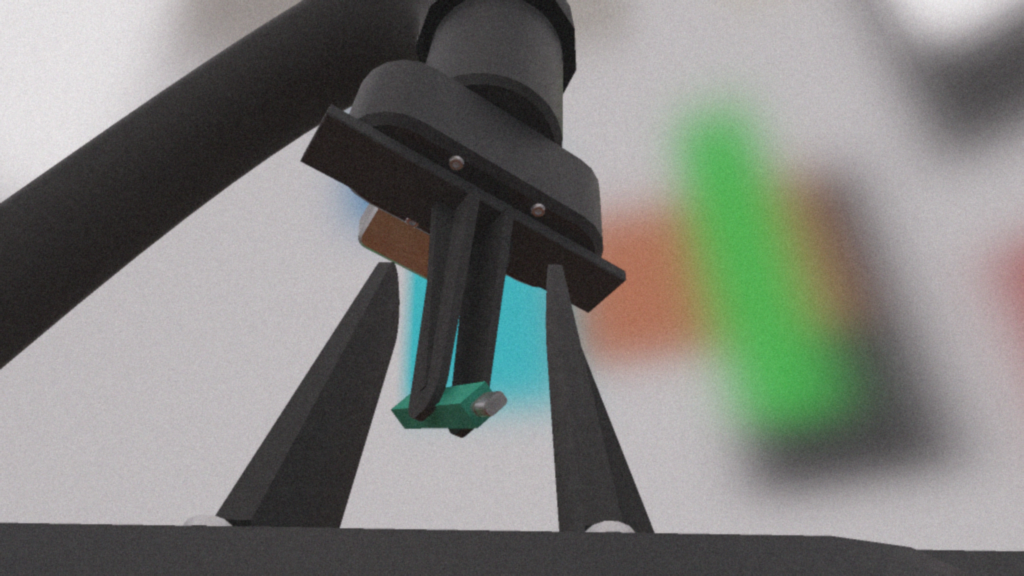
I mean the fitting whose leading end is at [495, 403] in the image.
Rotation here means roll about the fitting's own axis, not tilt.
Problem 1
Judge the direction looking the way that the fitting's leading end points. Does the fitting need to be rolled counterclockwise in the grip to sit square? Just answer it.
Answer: No
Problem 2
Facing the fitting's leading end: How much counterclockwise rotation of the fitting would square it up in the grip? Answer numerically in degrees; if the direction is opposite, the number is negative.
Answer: 31
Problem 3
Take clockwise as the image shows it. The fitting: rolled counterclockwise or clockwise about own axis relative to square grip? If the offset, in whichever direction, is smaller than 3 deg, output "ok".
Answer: Clockwise
